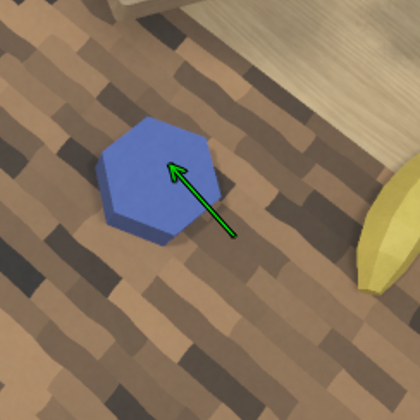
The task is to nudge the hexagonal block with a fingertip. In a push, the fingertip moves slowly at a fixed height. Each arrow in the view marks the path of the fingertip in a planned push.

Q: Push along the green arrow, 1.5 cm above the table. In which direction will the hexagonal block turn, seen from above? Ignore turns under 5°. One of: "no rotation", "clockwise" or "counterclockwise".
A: counterclockwise
